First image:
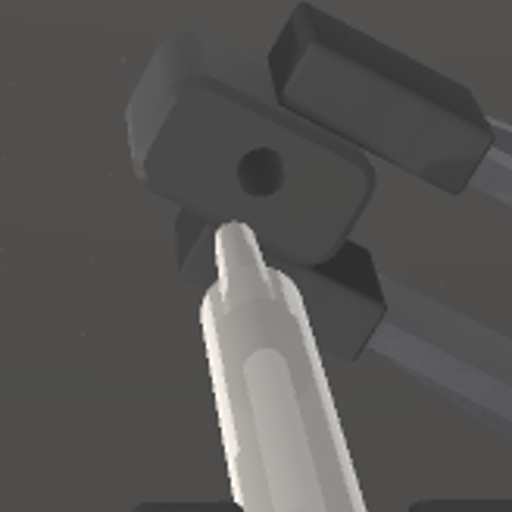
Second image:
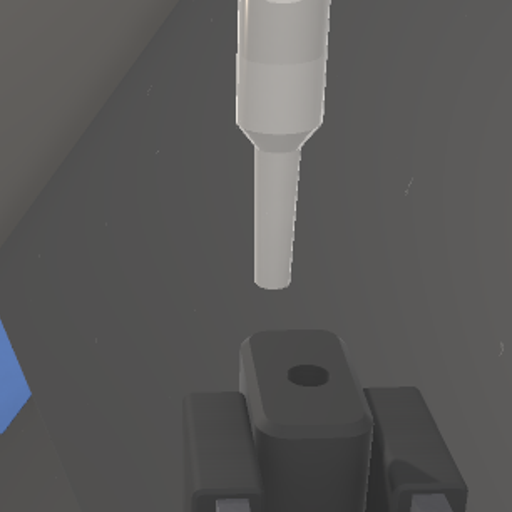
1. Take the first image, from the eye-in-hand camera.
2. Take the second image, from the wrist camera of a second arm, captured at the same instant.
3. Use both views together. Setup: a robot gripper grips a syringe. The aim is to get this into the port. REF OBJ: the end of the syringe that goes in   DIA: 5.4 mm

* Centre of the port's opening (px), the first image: (261, 172)
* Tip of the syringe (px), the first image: (234, 240)
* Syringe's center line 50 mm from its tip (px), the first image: (282, 439)
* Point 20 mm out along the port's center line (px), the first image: (279, 233)
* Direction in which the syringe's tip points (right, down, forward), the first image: [0.03, -0.45, 0.89]
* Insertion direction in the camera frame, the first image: [0.03, -0.45, 0.89]
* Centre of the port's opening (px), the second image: (308, 375)
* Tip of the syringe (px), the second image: (272, 281)
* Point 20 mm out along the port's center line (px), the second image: (316, 233)
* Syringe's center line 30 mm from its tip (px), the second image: (282, 40)
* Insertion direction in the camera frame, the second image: [0.05, 0.86, 0.51]
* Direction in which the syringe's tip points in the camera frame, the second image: [0.05, 0.86, 0.51]
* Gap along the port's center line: 13 mm
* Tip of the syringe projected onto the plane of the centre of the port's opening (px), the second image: (269, 369)
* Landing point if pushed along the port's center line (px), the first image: (225, 202)
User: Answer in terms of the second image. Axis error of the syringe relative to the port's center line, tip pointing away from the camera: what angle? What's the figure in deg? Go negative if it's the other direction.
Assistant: 0
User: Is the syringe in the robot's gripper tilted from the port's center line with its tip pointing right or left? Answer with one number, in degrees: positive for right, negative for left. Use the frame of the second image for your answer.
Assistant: 0
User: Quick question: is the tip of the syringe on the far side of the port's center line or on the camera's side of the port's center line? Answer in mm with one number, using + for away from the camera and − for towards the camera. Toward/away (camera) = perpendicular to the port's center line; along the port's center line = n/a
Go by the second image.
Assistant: +1
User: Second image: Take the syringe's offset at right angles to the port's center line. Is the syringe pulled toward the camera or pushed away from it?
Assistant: pushed
